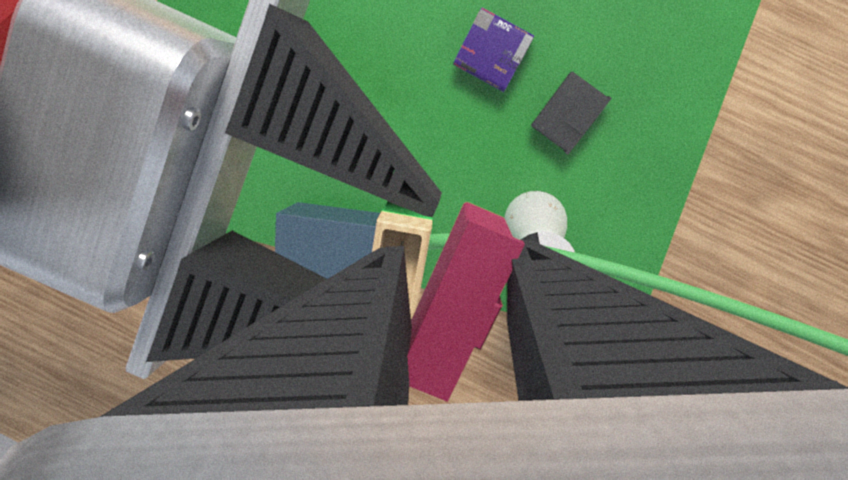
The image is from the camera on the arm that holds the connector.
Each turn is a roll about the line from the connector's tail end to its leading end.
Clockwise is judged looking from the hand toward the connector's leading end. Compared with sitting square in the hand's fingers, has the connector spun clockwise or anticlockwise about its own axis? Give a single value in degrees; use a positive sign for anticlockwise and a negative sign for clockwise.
-27
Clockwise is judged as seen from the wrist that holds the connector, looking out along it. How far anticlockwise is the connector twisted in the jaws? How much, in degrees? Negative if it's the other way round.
-27
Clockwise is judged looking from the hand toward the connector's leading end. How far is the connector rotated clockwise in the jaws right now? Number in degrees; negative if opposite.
+27
